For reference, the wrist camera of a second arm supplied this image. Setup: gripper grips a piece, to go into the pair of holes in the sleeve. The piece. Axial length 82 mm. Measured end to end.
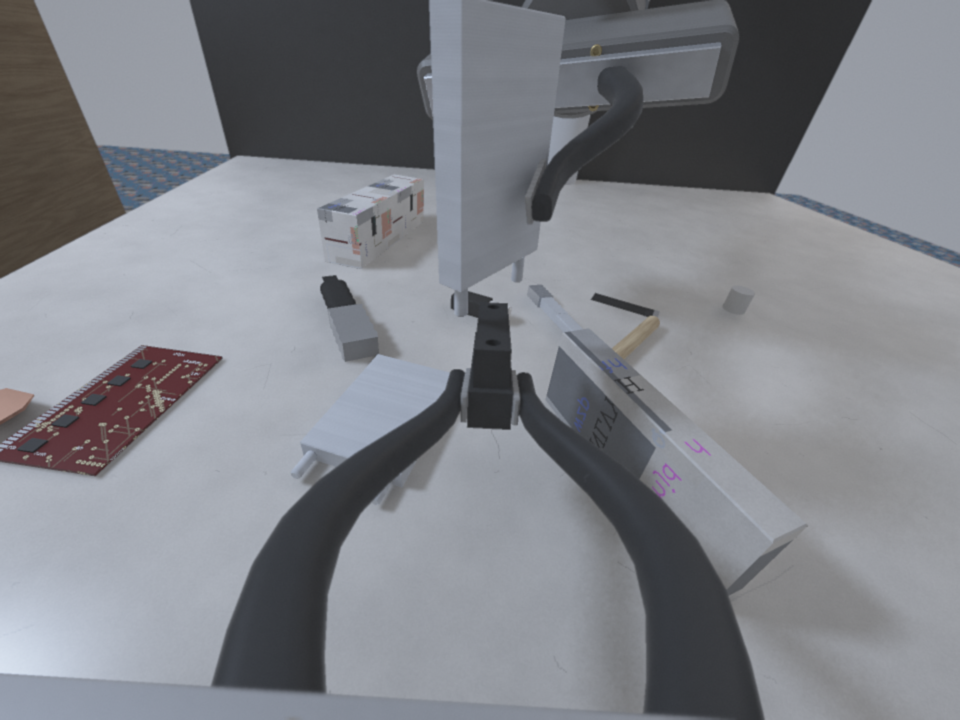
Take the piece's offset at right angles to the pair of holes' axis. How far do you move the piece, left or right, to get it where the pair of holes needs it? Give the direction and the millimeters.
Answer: 1.4 mm right
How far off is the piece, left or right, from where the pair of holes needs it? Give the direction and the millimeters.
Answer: 1.4 mm left
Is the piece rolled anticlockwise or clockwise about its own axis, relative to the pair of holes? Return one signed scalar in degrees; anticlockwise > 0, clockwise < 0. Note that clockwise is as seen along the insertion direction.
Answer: -34.9
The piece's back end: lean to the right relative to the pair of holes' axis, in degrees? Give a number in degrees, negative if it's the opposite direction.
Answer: 0.2
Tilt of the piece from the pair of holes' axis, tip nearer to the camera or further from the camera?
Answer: further
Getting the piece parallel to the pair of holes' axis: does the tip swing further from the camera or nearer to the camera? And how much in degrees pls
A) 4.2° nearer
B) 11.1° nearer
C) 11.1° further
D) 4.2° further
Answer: B
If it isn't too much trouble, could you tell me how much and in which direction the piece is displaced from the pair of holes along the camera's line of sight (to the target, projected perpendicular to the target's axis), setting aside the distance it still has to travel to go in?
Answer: 14.2 mm away from the camera
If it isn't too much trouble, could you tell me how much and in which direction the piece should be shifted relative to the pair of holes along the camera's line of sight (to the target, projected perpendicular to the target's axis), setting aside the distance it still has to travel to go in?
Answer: 14.2 mm toward the camera
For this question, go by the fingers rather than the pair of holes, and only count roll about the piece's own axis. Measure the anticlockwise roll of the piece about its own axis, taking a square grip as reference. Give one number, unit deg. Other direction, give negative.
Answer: -19.1
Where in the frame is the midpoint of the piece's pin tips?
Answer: (491, 296)
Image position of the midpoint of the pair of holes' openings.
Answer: (493, 322)
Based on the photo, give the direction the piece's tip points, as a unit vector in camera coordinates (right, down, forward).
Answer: [-0.03, 0.80, 0.60]
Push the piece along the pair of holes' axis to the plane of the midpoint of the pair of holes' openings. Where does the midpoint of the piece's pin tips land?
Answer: (490, 309)
